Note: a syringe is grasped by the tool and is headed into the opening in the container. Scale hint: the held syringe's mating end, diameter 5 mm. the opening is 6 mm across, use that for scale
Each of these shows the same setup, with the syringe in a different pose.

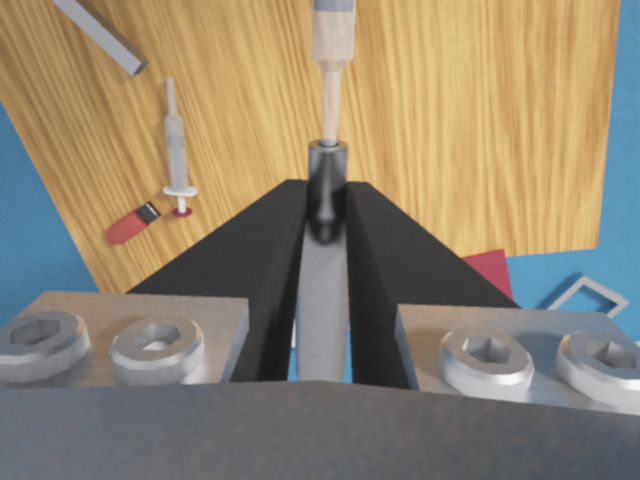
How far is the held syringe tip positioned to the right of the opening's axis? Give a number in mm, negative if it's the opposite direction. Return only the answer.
0.0

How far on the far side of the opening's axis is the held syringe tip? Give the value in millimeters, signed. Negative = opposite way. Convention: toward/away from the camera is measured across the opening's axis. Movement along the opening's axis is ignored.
0.0

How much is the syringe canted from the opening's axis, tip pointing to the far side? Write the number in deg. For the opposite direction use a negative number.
0

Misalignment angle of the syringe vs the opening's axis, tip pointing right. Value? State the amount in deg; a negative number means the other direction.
0
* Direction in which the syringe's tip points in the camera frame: [-0.03, 0.87, 0.50]
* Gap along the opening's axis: 0.2 mm

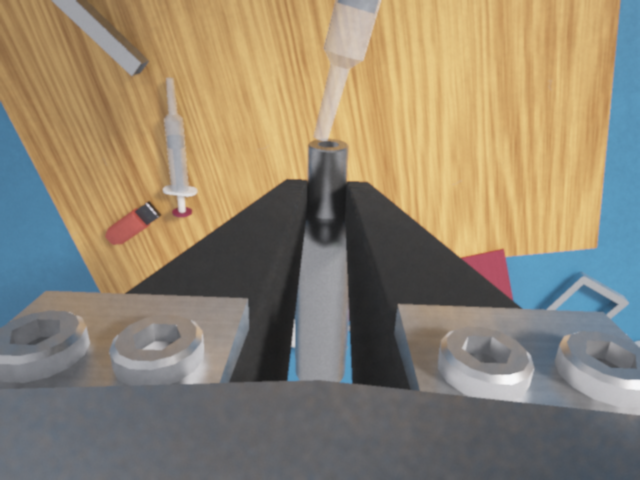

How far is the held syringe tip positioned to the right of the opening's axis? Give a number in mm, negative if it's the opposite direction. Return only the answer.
-2.3

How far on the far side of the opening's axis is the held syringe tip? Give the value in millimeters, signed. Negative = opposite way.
-0.6

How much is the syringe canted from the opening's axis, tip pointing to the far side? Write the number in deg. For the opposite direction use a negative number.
-1

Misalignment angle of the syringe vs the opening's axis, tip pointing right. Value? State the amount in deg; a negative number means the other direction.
-14
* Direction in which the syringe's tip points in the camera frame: [-0.26, 0.84, 0.48]
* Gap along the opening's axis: 1.8 mm

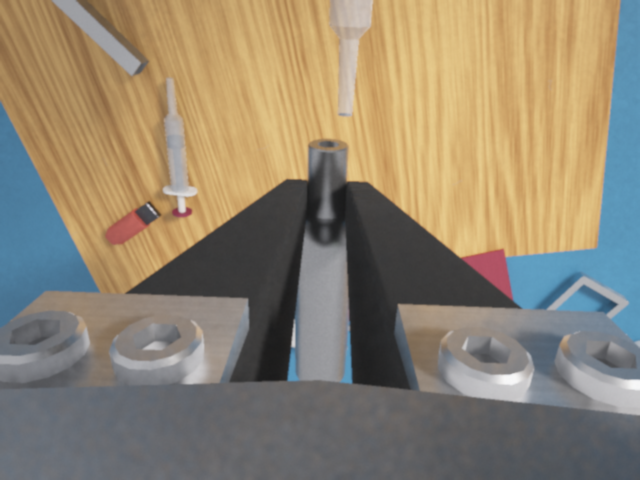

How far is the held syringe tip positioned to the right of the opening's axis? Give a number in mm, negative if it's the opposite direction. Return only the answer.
4.2

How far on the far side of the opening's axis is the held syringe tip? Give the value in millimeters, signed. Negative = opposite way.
3.7

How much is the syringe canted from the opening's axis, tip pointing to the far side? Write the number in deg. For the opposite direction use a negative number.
0

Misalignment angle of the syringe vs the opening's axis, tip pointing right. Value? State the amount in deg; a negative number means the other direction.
0
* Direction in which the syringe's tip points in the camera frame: [-0.03, 0.87, 0.49]
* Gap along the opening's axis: 7.4 mm

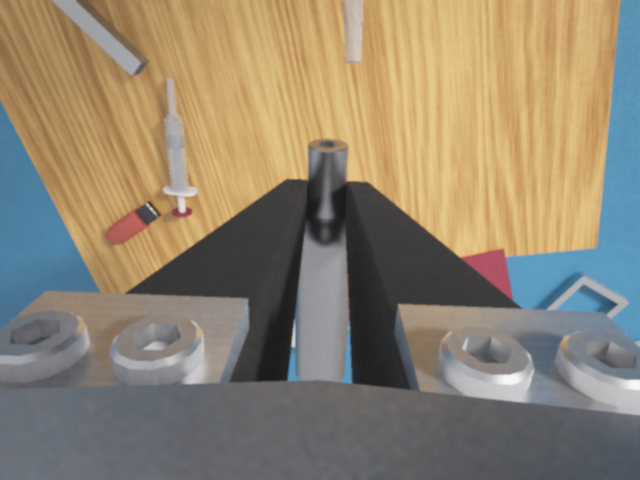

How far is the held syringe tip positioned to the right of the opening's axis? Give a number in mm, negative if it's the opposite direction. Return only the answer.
5.6

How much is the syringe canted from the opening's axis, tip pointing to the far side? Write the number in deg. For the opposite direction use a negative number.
0

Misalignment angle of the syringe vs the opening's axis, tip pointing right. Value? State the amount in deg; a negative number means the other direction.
4
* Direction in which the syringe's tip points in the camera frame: [0.04, 0.87, 0.50]
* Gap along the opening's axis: 21.6 mm

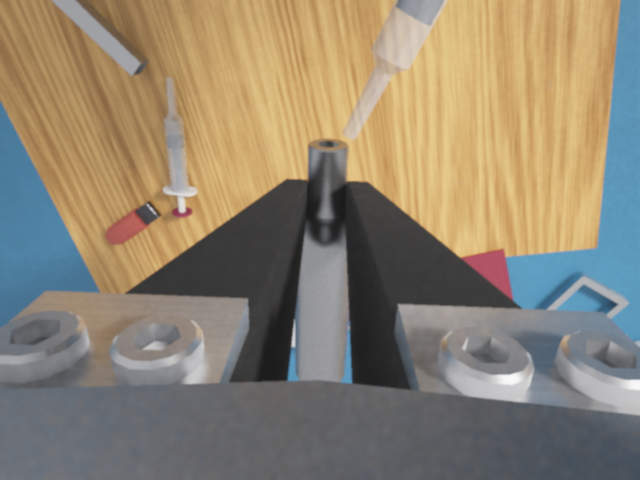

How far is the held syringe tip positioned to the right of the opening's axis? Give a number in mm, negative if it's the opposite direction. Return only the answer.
5.5

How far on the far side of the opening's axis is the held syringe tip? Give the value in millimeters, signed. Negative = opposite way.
-0.1

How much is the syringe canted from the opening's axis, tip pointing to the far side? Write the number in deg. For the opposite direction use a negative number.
5

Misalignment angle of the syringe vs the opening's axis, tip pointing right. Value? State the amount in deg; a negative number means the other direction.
-24
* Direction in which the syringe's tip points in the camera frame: [-0.42, 0.73, 0.53]
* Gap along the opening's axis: 2.7 mm

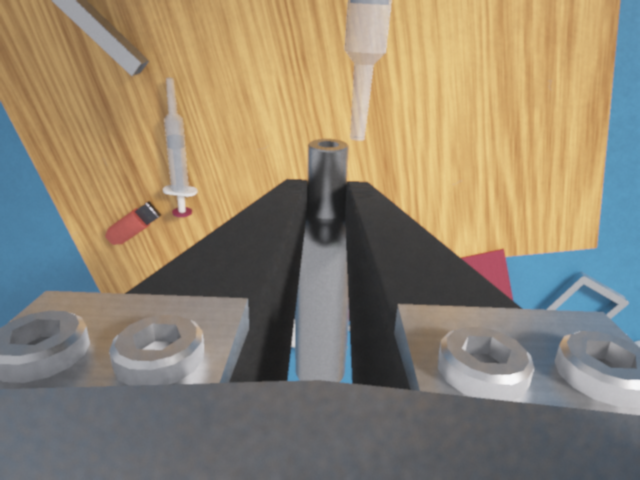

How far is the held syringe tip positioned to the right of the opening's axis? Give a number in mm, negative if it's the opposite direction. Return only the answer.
7.9

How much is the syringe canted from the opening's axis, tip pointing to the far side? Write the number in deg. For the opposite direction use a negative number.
-2

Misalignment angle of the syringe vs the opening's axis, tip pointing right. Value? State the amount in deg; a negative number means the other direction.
-1
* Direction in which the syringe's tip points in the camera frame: [-0.05, 0.88, 0.47]
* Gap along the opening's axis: 1.9 mm

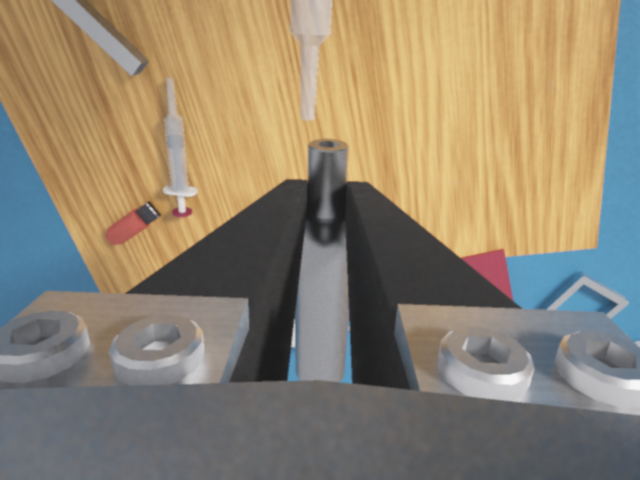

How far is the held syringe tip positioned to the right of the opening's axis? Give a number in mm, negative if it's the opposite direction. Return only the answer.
-6.1

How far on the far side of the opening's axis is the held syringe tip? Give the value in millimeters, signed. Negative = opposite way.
6.7

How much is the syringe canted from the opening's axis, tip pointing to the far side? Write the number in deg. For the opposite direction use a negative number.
1

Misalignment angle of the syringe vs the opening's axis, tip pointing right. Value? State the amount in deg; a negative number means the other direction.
-1
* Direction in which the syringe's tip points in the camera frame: [-0.05, 0.86, 0.51]
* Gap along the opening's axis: 5.3 mm

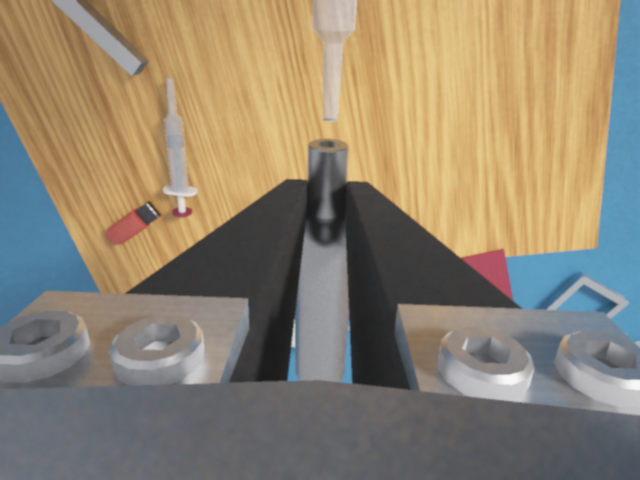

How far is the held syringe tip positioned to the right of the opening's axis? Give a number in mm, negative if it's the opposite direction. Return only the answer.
0.2

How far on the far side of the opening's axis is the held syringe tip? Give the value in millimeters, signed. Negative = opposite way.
0.4

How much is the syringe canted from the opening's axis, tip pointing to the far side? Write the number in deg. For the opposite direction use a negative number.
0

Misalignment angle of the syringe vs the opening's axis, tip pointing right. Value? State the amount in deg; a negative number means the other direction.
0
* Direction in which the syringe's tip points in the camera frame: [-0.03, 0.87, 0.49]
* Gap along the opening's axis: 6.7 mm
